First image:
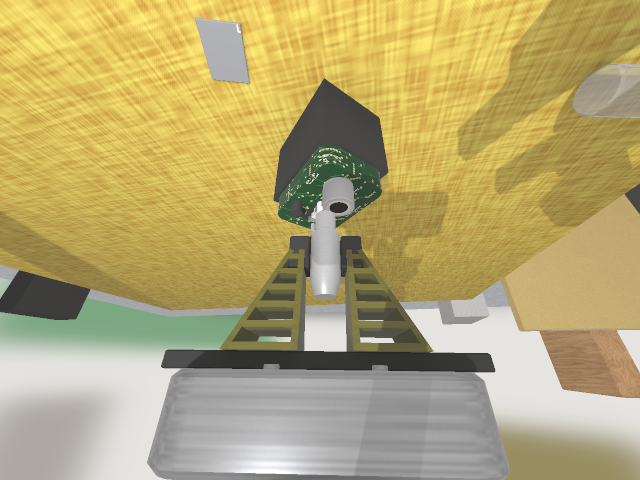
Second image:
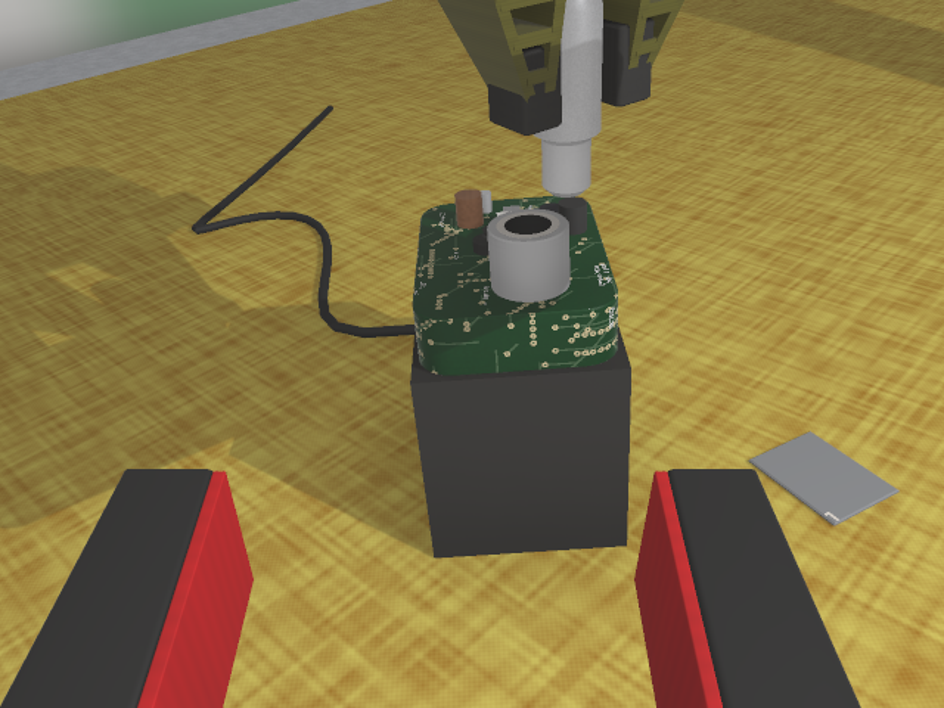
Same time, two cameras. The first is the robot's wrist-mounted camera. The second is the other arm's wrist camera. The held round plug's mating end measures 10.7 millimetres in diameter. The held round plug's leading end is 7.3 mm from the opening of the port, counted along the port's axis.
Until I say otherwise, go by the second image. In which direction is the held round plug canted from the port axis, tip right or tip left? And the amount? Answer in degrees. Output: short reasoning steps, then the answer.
Tip at (566, 190)
30 mm back along its center line: (566, 54)
If it were straight, that would be at (563, 53)
The difference has a component of 2.4 px right
At about 4.91 px/mm, that's 2.4 / 4.91 = 0.5 mm
Its tail end leans asin(0.5 / 30) = 1° that way, so its tip points left
So: left, 1°
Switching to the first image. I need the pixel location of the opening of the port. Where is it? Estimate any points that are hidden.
(338, 207)
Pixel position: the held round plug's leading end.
(325, 213)
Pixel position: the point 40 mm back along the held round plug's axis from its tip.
(325, 283)
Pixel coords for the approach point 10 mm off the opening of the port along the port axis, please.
(339, 222)
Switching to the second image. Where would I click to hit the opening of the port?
(527, 224)
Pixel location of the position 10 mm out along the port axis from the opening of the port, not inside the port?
(526, 183)
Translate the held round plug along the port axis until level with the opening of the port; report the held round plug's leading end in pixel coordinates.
(566, 220)
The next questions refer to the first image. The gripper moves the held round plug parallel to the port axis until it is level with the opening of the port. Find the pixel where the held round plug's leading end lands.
(325, 203)
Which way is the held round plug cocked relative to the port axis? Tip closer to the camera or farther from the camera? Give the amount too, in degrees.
farther, 2°
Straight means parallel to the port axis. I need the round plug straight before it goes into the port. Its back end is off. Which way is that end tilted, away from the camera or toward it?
Toward the camera.
